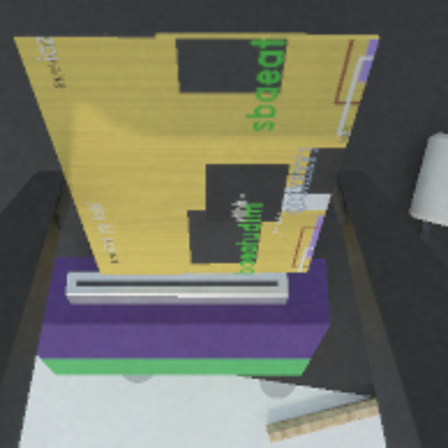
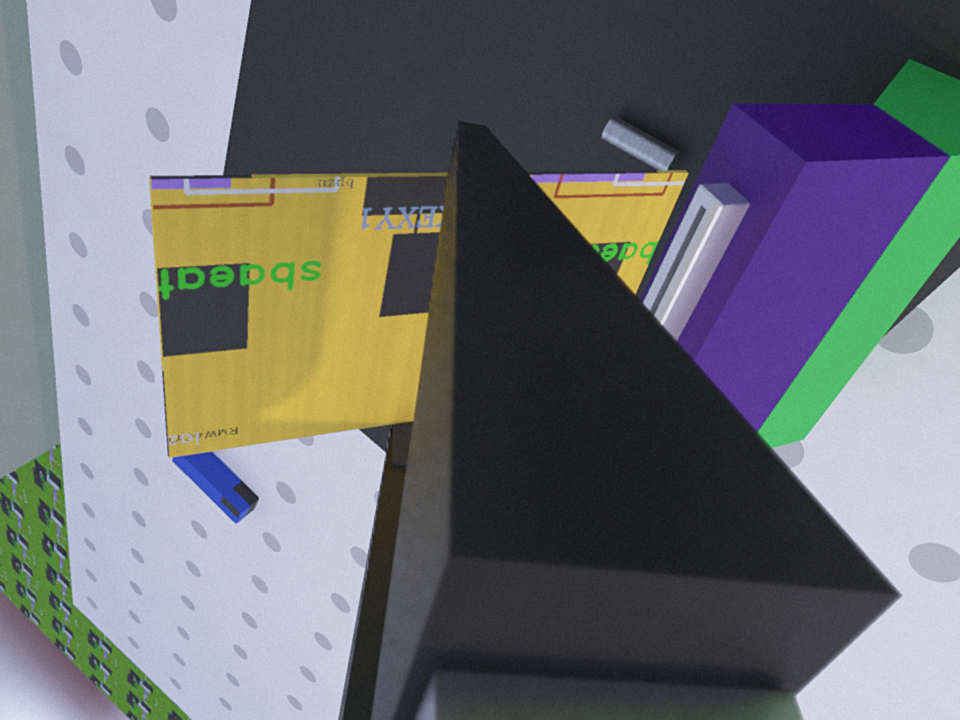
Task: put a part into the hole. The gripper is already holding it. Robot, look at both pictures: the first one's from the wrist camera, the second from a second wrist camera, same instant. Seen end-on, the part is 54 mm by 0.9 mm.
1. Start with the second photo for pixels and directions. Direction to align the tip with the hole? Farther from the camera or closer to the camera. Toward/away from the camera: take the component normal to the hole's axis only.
Farther

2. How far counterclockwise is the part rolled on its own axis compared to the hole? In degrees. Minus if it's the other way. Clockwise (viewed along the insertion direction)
1.0

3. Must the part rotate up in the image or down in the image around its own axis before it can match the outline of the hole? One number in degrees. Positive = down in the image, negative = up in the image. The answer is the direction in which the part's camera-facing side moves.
1.0

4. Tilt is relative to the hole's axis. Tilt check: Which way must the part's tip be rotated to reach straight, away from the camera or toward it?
The tip must be rotated 2.5° away from the camera.

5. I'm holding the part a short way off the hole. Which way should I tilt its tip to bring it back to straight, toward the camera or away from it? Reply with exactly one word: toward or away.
away

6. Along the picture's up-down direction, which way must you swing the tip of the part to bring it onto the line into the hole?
Upward

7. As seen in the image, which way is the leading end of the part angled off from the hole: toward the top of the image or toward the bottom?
bottom

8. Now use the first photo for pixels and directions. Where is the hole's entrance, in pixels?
[178, 283]

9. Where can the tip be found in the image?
[205, 272]

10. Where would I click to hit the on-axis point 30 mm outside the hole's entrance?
[173, 238]

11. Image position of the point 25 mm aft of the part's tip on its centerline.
[203, 228]

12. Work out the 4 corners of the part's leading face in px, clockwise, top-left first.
[107, 272], [301, 269], [301, 272], [106, 275]

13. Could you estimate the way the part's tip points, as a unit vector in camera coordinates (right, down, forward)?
[-0.04, 0.47, 0.88]

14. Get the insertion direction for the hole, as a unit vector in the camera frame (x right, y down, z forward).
[-0.05, 0.42, 0.91]

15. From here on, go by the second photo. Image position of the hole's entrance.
[647, 321]

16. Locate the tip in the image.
[634, 294]

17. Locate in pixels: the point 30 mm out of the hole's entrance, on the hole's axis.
[522, 340]

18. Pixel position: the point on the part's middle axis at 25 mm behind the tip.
[520, 305]

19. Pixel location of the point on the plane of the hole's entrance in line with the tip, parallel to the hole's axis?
[659, 291]

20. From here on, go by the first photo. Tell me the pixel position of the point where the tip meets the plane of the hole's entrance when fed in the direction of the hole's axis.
[205, 281]
